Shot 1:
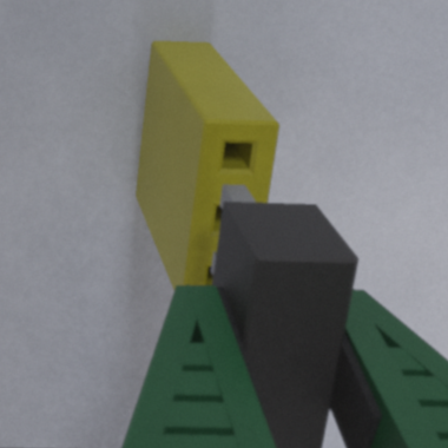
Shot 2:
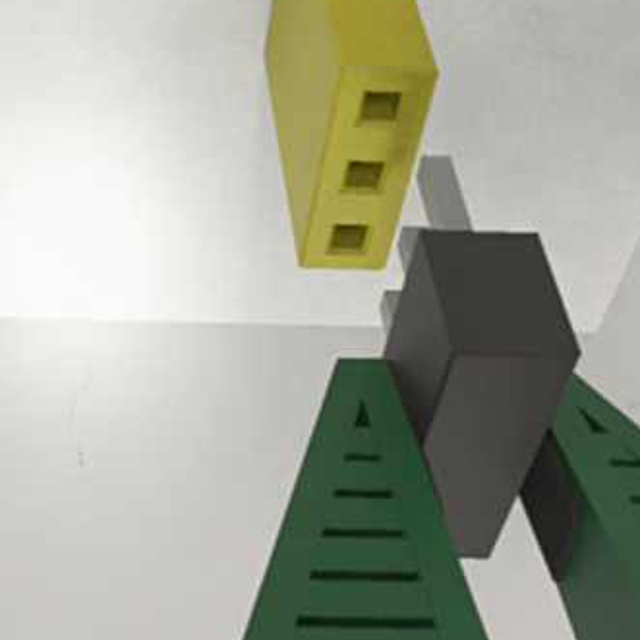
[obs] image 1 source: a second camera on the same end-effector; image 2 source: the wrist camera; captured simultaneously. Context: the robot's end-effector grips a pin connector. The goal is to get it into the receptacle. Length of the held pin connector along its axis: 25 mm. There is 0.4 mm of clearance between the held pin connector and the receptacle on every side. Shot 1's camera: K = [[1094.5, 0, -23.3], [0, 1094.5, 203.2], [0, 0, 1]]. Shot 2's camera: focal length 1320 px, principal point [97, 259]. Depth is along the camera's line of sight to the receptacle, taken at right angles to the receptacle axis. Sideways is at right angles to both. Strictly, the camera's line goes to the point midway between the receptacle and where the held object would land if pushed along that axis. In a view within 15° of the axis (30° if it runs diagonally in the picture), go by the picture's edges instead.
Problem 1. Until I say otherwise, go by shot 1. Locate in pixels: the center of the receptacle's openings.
[229, 220]
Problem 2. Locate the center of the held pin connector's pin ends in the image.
[223, 261]
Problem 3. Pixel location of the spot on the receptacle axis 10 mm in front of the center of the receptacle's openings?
[250, 257]
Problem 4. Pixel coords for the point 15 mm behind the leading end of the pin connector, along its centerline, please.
[257, 328]
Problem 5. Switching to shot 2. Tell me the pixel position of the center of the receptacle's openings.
[364, 177]
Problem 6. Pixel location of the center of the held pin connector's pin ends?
[412, 236]
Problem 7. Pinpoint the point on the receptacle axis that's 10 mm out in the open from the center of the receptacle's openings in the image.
[381, 251]
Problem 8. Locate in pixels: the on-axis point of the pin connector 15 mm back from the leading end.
[446, 364]
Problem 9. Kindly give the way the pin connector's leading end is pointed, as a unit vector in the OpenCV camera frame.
[-0.01, -0.70, 0.72]
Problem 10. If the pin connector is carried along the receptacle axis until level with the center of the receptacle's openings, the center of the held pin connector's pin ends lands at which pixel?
[395, 169]
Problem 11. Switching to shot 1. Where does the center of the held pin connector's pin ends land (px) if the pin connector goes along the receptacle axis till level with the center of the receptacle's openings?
[205, 228]
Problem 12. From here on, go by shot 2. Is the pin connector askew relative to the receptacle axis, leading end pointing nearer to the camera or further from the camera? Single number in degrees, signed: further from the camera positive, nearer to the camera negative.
0
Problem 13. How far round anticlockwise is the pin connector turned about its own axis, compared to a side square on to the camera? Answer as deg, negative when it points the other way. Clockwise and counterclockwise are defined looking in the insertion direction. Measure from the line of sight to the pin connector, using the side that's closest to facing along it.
-22
